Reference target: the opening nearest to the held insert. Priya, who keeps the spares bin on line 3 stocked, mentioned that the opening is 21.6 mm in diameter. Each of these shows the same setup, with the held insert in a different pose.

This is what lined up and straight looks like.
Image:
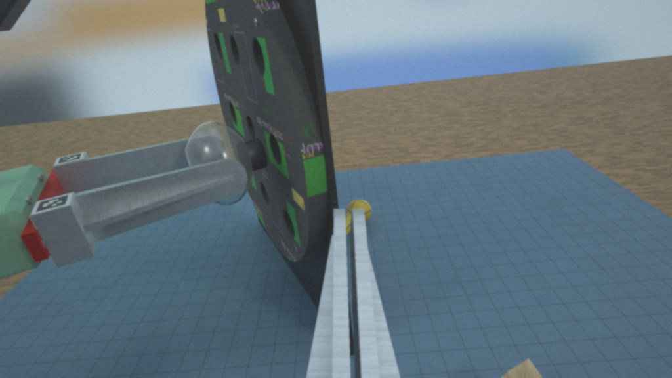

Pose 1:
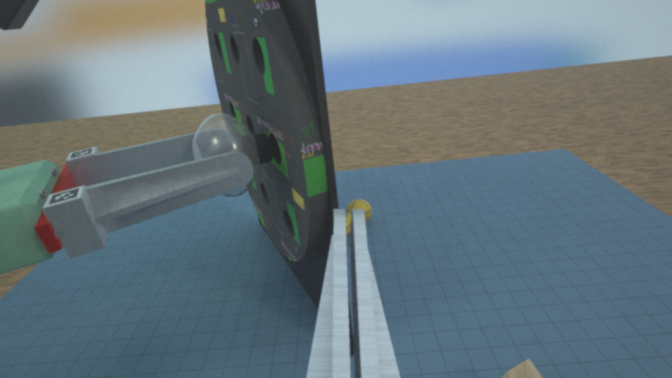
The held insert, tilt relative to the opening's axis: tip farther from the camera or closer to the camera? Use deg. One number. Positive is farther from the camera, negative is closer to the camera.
5.7

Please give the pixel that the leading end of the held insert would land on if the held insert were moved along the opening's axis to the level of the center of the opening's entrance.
[272, 145]

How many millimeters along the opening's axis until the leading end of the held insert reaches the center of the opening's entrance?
4 mm

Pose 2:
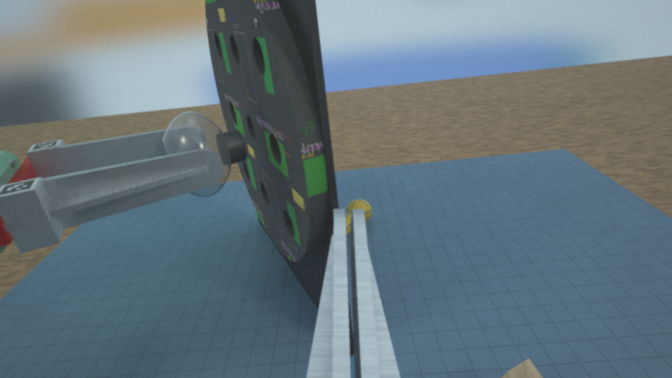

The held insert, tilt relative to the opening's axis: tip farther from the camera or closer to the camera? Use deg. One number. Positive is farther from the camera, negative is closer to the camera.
-0.1

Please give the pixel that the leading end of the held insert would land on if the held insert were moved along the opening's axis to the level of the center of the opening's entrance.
[271, 137]

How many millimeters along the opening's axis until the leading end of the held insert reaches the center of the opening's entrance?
21 mm

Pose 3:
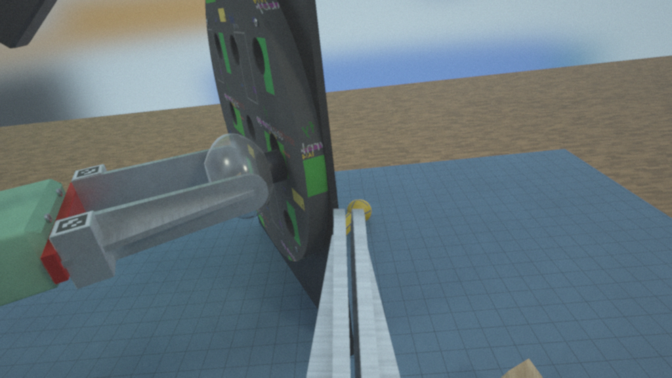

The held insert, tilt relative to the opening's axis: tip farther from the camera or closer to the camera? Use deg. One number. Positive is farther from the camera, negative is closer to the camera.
-1.6

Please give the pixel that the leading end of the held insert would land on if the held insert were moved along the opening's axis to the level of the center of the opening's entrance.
[284, 163]

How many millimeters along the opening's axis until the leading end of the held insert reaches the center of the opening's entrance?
2 mm

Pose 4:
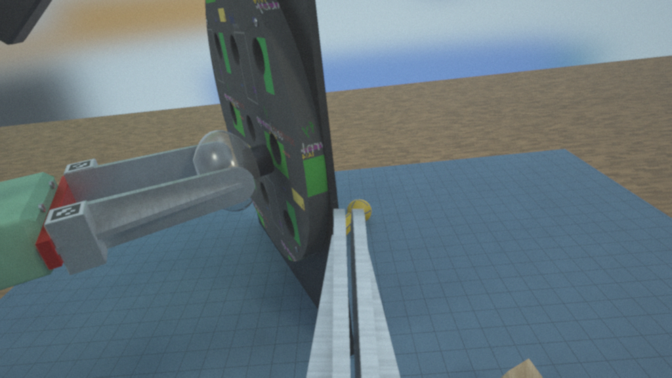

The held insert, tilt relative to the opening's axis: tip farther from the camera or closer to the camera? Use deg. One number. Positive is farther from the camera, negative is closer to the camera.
-0.1

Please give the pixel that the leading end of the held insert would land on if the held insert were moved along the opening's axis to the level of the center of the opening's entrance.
[276, 155]

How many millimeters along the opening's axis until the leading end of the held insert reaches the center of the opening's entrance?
6 mm

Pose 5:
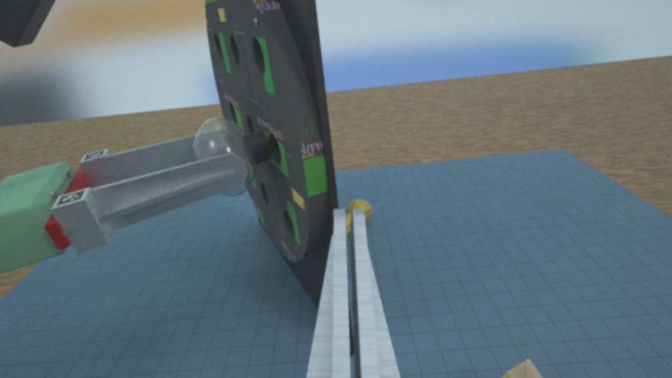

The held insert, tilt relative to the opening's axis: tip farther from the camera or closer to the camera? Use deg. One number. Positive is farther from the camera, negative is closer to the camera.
-6.9

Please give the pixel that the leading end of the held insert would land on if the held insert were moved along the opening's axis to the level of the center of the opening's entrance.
[270, 144]

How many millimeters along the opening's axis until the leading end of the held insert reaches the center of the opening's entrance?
3 mm

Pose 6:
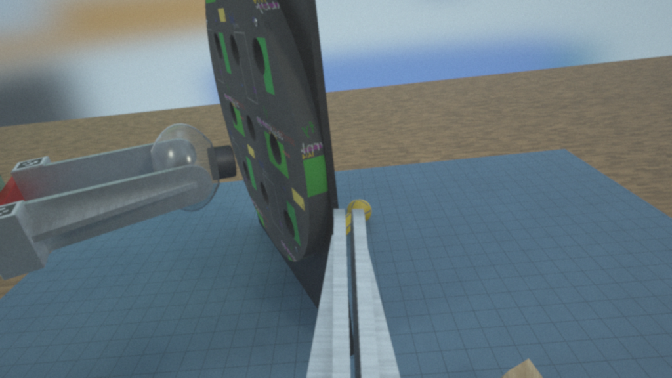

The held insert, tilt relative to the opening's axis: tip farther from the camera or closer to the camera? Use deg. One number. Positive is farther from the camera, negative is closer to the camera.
-1.4

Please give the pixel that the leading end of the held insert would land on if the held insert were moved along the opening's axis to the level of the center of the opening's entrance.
[276, 149]

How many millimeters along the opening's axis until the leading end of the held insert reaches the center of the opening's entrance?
30 mm

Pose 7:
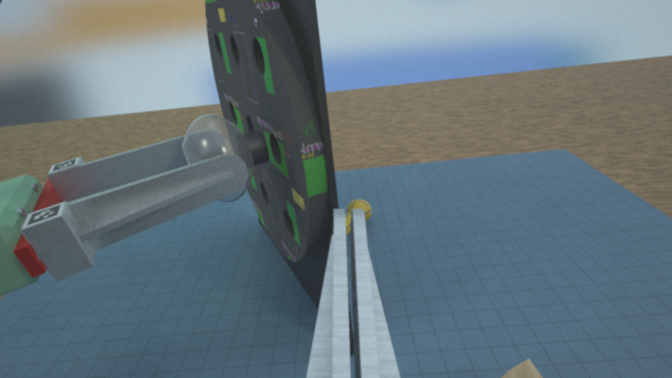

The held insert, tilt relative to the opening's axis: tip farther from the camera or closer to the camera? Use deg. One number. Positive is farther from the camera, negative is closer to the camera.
-0.7

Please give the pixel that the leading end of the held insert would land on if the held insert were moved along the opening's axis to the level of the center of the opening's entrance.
[278, 141]

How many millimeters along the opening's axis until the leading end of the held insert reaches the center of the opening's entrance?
11 mm
